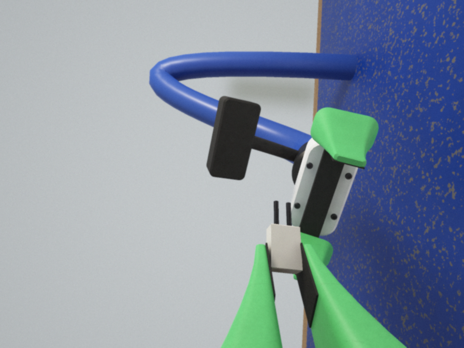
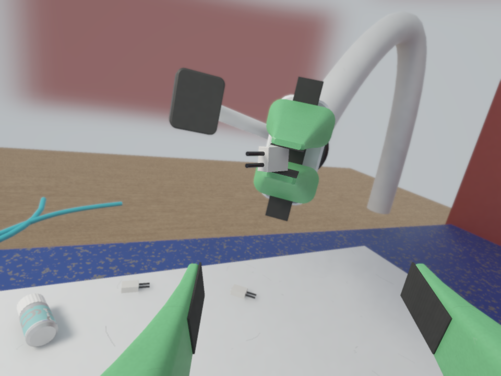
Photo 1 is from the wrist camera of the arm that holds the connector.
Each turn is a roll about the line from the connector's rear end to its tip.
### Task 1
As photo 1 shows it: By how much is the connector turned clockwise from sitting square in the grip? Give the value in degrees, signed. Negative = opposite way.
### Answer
9

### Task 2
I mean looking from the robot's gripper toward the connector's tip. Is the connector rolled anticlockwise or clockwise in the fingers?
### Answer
Clockwise
